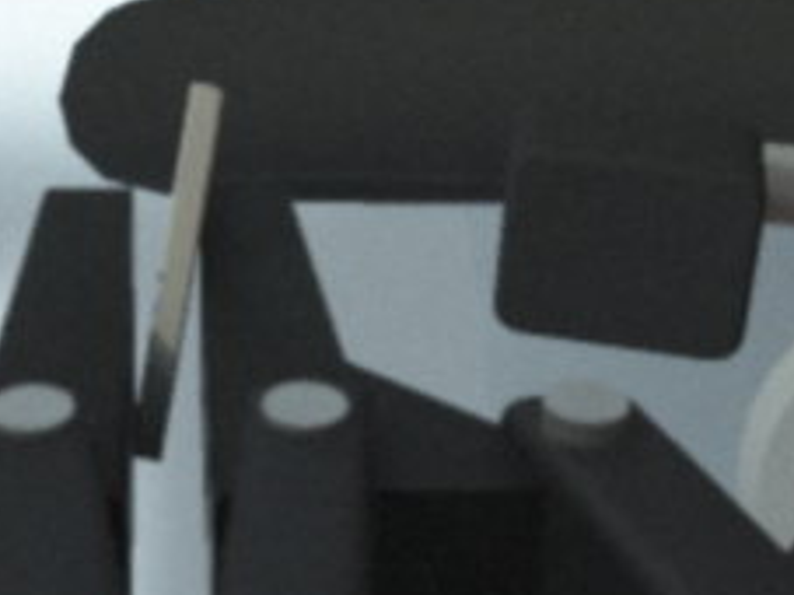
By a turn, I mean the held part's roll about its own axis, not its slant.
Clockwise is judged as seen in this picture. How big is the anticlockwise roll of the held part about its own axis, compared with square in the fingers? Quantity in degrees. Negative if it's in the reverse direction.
-10.3

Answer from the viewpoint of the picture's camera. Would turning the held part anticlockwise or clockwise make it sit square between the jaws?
Anticlockwise

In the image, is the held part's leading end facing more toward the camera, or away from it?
Away
